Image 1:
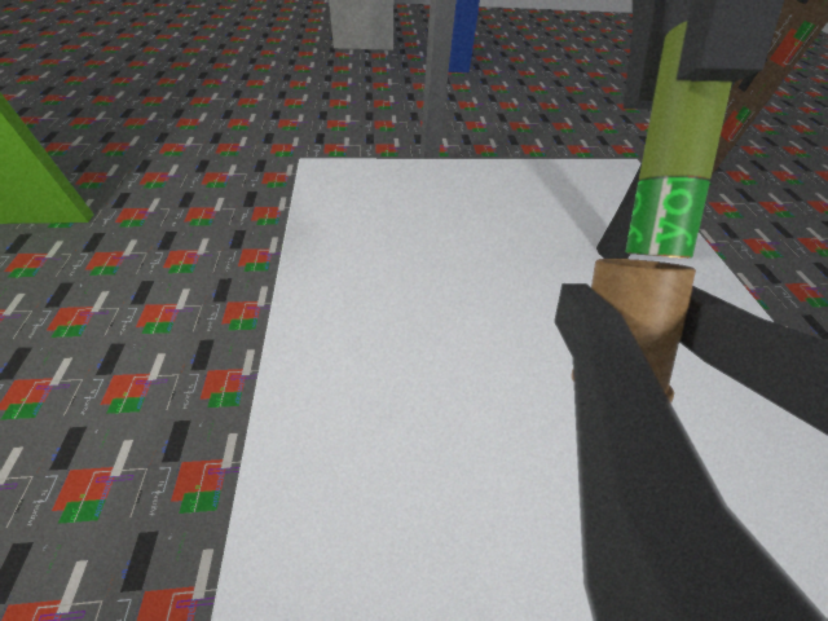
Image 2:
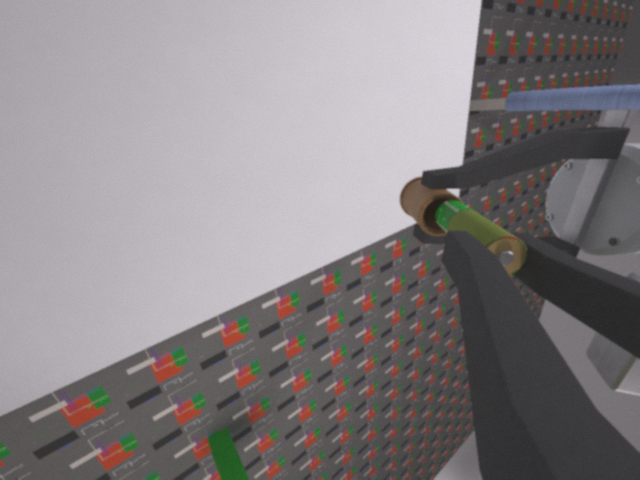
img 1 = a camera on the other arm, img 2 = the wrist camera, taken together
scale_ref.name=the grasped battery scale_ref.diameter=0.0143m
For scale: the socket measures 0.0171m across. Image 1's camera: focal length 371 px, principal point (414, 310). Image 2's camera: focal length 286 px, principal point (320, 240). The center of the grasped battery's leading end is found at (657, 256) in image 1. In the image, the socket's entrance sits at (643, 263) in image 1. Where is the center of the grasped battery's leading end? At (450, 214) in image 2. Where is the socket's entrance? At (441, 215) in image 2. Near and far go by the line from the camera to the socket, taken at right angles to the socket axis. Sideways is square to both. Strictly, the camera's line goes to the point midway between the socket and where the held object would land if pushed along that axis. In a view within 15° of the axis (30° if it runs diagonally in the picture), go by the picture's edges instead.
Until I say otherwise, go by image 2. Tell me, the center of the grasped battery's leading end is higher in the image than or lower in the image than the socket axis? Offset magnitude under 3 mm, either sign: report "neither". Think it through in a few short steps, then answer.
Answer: Leading end at (450, 214), socket at (441, 215)
Gap along the axis ≈ 2.4 mm
Pushed straight in, it lands at (448, 213)
Its miss has a component of 2.3 px up in the image
Scale that way ≈ 1.97 px/mm
Offset = 2.3 / 1.97 = 1.2 mm
So: neither

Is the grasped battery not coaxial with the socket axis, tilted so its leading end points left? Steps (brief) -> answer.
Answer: Leading end at (450, 214)
50 mm back along its center line: (504, 257)
If it were straight, that would be at (511, 262)
The difference has a component of 8.8 px left
At about 3.14 px/mm, that's 8.8 / 3.14 = 2.8 mm
Its rear end leans asin(2.8 / 50) = 3° that way, so its leading end points right
So: No

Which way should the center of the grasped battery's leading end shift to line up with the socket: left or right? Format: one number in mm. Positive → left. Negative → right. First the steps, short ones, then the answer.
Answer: Leading end at (450, 214), socket at (441, 215)
Gap along the axis ≈ 2.4 mm
Pushed straight in, it lands at (448, 213)
Its miss has a component of 6.7 px right
Scale that way ≈ 2.05 px/mm
Offset = 6.7 / 2.05 = 3.3 mm
So: 3.3

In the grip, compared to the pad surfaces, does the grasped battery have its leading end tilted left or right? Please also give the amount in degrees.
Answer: Right, 3 degrees

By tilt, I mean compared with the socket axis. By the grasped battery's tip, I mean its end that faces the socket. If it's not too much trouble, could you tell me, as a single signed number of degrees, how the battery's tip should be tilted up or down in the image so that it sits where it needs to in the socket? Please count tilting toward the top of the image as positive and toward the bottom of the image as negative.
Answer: +2°

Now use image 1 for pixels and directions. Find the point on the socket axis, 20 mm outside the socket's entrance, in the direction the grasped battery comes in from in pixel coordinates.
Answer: (658, 182)

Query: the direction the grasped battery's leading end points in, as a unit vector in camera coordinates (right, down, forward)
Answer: [-0.07, 0.98, 0.20]

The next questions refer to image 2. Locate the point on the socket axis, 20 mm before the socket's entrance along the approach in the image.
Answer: (458, 229)

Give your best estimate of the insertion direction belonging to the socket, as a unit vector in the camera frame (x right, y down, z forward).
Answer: [0.02, -0.39, 0.92]

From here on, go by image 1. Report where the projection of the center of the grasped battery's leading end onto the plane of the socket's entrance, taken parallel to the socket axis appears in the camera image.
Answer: (655, 265)
